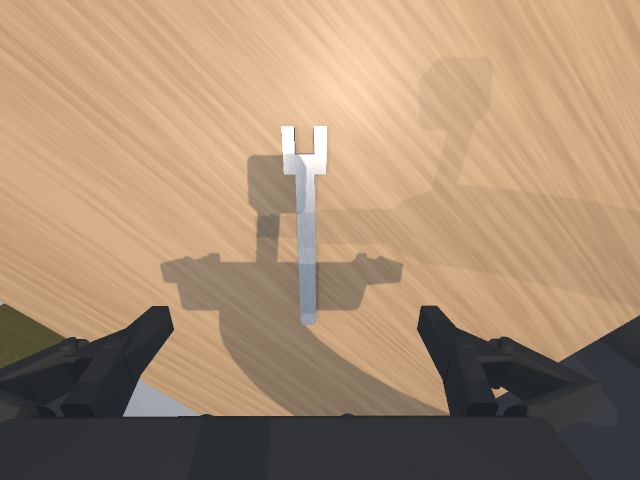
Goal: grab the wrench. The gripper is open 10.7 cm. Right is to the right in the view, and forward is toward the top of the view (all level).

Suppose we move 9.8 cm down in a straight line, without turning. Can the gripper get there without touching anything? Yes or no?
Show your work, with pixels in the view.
Path of the gripper's tip: (295, 318) to (305, 236)
Height above the table: 12.1 cm to 2.4 cm
Nothing is in the way.
Answer: Yes
